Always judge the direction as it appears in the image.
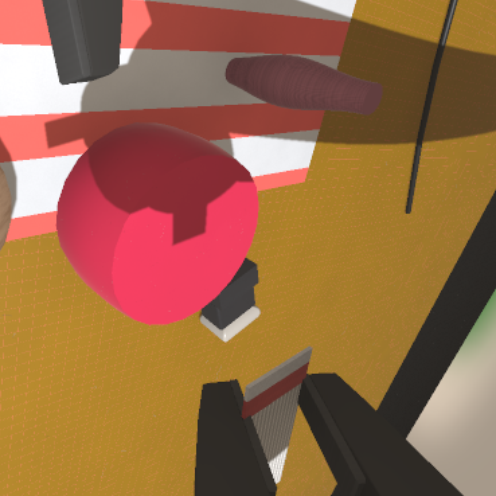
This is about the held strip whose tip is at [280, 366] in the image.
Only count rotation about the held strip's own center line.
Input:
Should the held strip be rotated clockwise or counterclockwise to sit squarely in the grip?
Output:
clockwise
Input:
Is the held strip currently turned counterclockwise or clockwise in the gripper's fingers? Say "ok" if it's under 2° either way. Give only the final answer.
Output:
counterclockwise
